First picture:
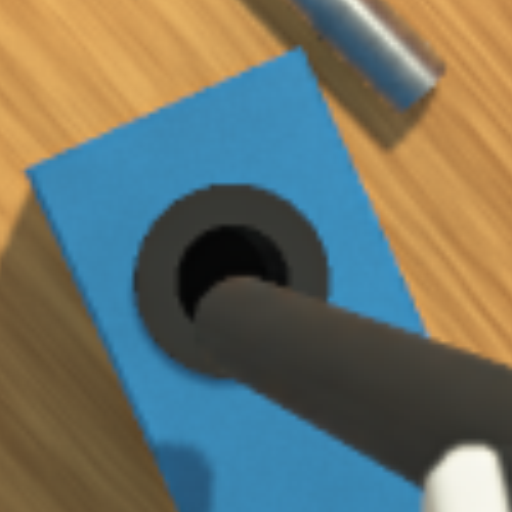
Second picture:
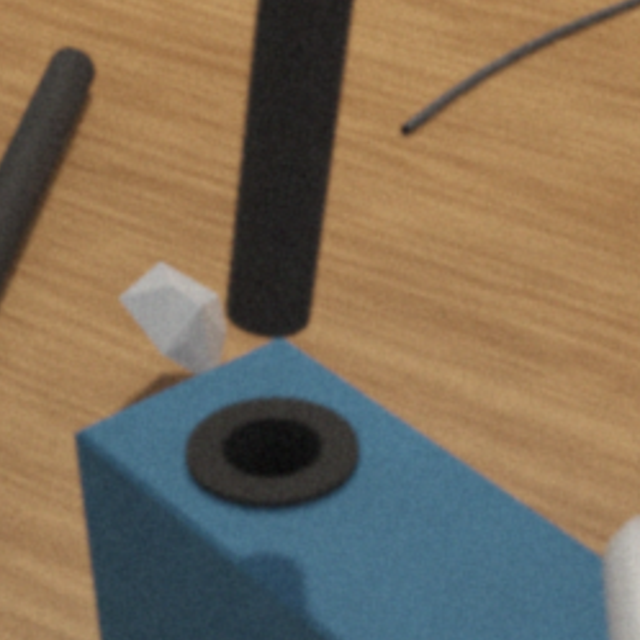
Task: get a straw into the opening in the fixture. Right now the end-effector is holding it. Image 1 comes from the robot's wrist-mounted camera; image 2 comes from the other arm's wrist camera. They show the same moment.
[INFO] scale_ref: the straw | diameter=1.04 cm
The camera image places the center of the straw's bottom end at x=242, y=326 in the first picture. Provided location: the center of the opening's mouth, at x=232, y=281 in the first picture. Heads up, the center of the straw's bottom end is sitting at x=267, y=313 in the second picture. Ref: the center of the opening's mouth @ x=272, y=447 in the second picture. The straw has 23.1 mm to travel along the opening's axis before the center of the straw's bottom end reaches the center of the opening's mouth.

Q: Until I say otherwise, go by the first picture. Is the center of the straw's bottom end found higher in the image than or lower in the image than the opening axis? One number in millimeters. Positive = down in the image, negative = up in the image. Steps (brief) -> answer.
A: Tip at x=242, y=326, opening at x=232, y=281
Gap along the axis ≈ 23.1 mm
Pushed straight in, it lands at x=226, y=318
Its miss has a component of 37.4 px down in the image
Scale that way ≈ 8.79 px/mm
Offset = 37.4 / 8.79 = 4.3 mm
Final answer: 4.3

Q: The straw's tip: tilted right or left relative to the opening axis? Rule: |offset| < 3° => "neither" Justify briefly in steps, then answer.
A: Tip at x=242, y=326
50 mm back along its center line: x=370, y=385
If it were straight, that would be at x=291, y=351
The difference has a component of 80.2 px right
At about 12.34 px/mm, that's 80.2 / 12.34 = 6.5 mm
Its tail end leans asin(6.5 / 50) = 7° that way, so its tip points left
Final answer: Left

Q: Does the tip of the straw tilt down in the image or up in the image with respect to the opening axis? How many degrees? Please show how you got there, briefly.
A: Tip at x=242, y=326
50 mm back along its center line: x=370, y=385
If it were straight, that would be at x=291, y=351
The difference has a component of 34.1 px down in the image
At about 12.42 px/mm, that's 34.1 / 12.42 = 2.7 mm
Its tail end leans asin(2.7 / 50) = 3° that way, so its tip points up in the image
Final answer: 3° up
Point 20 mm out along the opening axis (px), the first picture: x=247, y=285
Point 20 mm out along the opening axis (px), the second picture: x=266, y=315
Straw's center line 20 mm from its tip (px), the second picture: x=285, y=166
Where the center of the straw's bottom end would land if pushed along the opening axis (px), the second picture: x=275, y=467
